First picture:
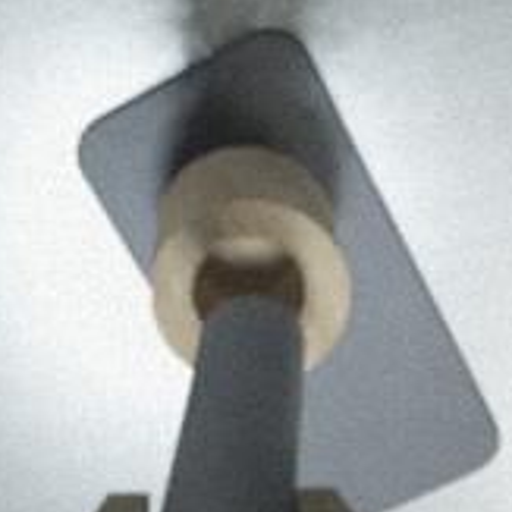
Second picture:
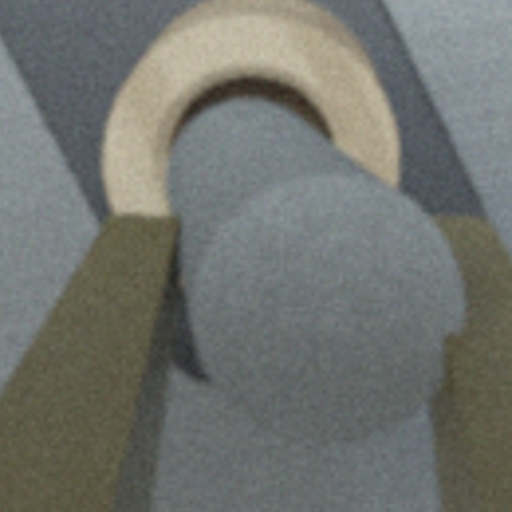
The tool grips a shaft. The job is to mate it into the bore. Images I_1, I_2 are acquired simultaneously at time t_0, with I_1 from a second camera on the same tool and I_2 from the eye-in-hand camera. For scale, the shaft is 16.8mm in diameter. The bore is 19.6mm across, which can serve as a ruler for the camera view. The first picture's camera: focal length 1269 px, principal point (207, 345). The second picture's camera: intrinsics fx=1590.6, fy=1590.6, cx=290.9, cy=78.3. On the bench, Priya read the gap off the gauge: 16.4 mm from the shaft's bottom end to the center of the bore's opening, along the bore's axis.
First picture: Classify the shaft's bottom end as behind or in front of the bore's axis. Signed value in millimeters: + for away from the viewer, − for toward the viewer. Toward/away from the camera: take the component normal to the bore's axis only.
1.2

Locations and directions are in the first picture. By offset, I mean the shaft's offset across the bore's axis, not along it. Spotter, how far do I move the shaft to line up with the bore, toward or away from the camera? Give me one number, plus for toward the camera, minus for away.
+1.2 mm
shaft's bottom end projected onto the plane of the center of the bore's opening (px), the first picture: (249, 303)

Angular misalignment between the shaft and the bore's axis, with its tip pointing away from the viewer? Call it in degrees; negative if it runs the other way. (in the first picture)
-5

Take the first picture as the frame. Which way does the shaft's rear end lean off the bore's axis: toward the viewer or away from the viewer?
away
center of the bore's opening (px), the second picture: (251, 161)
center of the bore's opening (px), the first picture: (249, 296)
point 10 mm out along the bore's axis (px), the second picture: (249, 179)

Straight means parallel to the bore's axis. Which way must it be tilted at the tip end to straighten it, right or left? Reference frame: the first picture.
left

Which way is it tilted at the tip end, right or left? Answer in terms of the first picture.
right
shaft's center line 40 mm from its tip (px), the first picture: (230, 496)
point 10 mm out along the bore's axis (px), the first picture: (250, 320)
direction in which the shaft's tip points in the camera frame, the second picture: [-0.10, -0.05, 0.99]
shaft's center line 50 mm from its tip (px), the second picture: (298, 262)
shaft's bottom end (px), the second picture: (246, 180)
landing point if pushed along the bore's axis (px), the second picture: (250, 151)
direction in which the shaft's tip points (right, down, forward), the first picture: [0.10, -0.49, 0.87]
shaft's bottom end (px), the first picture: (252, 343)
